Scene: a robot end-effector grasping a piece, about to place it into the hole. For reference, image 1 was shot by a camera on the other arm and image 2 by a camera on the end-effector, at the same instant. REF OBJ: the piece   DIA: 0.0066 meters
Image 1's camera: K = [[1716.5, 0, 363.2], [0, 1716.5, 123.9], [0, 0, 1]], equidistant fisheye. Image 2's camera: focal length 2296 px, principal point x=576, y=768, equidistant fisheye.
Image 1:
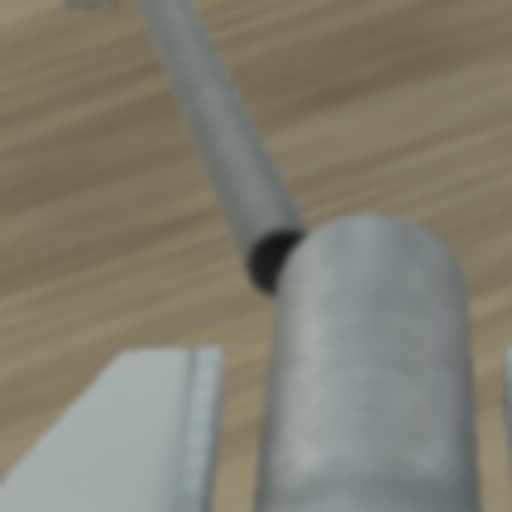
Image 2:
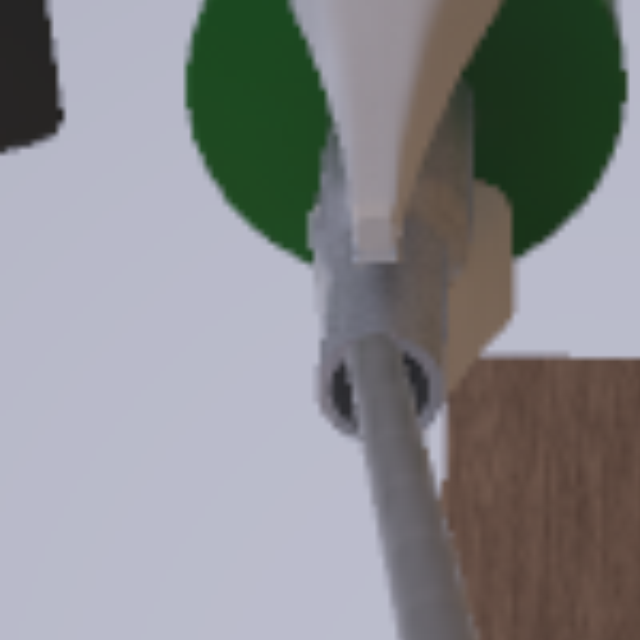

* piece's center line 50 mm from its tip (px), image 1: x=200, y=83
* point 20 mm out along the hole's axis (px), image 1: x=375, y=181
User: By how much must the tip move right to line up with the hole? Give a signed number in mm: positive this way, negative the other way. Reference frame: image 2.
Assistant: 1.0
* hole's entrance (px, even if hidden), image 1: x=372, y=299
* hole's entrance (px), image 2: x=380, y=390
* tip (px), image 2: x=374, y=360
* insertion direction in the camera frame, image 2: [-0.03, -0.66, 0.75]
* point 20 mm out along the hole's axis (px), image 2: x=372, y=482
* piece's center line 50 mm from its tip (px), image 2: x=406, y=503
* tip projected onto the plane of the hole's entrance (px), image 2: x=376, y=335
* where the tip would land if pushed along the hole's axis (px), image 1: x=279, y=298
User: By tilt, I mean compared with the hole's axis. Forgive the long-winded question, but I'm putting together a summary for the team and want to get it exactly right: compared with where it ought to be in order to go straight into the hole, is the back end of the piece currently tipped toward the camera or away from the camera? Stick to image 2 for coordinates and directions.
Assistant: Toward
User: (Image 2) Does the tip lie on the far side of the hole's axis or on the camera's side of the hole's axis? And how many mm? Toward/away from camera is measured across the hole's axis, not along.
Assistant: camera's side, 7.5 mm
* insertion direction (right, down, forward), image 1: [-0.02, 0.45, -0.89]
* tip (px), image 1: x=283, y=262
